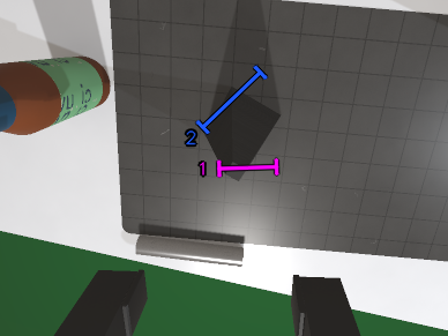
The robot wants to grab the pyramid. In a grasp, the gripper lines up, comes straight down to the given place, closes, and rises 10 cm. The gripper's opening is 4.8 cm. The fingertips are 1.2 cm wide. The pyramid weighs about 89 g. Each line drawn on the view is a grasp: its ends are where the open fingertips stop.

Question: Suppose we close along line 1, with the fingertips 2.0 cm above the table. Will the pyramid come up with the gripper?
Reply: No.
